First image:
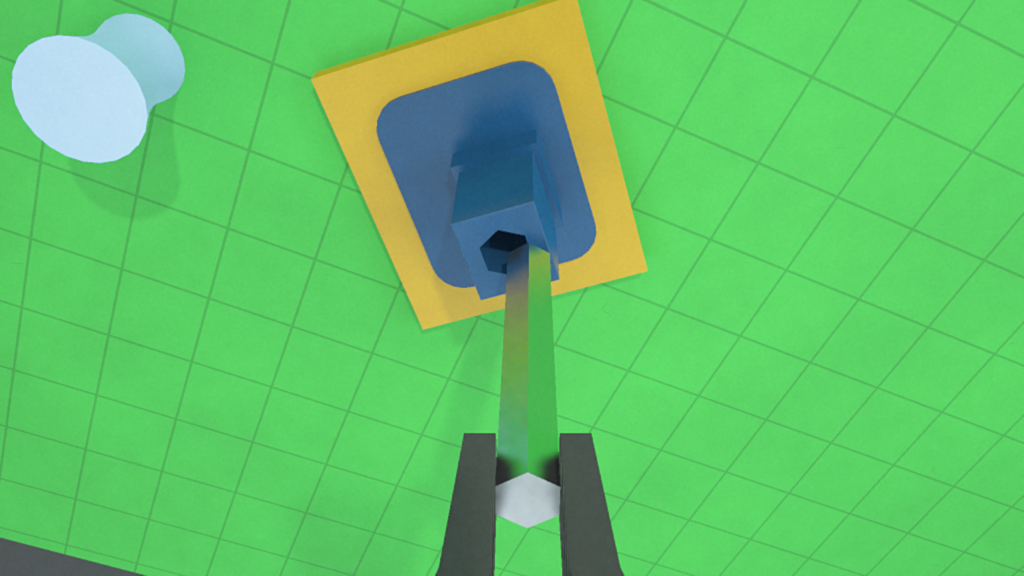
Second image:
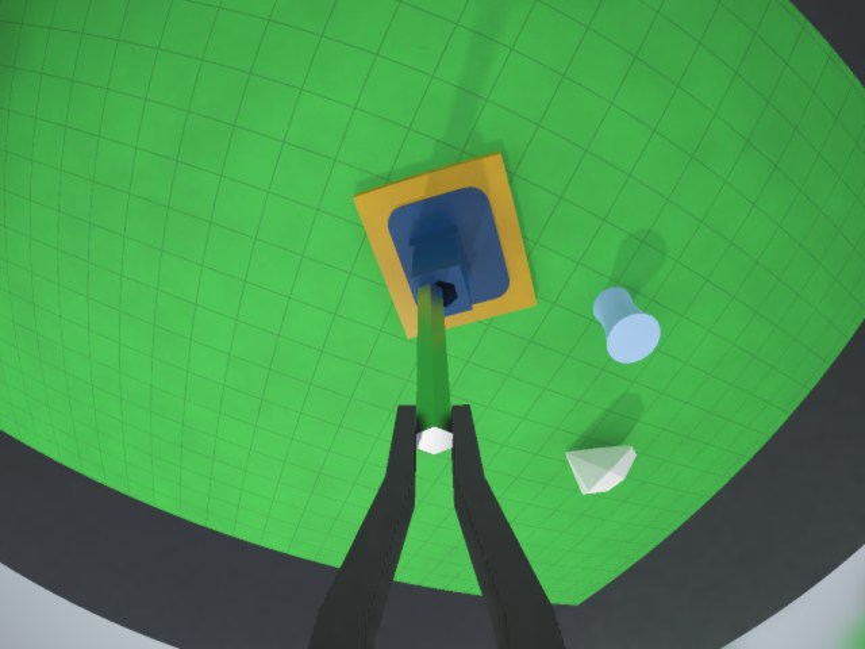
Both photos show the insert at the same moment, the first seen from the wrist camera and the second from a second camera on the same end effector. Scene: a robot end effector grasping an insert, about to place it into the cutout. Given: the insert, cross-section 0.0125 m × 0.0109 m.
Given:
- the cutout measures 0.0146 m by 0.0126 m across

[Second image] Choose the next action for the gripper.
Swing the insert's tail end 2° towards the camera, pivoting on its tip. Roll it 17° counterclockwise, as seen from its tail end. Move the insert 6 mm right and 2 mm away from the camera. Then guide it straight in.
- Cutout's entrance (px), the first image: (506, 253)
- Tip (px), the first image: (528, 264)
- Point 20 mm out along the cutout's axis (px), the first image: (505, 293)
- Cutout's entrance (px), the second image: (442, 294)
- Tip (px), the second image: (430, 294)
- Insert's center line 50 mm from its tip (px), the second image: (432, 364)
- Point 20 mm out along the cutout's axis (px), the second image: (444, 316)
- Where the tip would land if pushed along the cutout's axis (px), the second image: (430, 291)
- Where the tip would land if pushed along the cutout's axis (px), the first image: (528, 258)
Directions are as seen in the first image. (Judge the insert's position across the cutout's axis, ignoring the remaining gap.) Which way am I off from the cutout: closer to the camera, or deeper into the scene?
Deeper into the scene.
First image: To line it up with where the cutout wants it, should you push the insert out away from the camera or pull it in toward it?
Pull in
